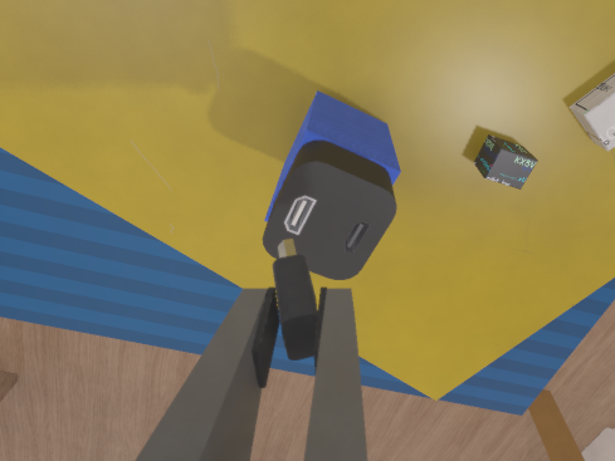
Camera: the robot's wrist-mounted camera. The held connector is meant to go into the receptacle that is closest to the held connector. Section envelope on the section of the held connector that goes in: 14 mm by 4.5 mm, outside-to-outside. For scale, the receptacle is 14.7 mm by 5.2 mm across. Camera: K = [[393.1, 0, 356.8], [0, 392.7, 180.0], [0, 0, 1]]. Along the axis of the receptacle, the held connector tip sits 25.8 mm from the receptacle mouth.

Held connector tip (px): [286, 256]
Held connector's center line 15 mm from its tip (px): [294, 295]
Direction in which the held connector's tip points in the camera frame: [-0.28, -0.53, 0.80]
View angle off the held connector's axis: 43.7 degrees
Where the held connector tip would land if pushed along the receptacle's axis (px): [296, 211]
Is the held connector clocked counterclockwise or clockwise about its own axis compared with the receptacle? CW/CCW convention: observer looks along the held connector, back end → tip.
Counterclockwise
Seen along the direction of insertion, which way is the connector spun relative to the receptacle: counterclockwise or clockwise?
It's spun counterclockwise.
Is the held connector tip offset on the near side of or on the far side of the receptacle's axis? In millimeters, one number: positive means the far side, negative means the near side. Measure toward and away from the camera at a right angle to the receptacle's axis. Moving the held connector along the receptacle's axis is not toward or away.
-1
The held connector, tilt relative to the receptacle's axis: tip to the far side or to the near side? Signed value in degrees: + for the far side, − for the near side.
-2.8
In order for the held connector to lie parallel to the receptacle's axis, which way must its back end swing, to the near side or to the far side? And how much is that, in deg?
Near side, 2.8 degrees
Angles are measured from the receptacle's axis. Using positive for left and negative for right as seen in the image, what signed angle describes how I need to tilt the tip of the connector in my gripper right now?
-16.0°
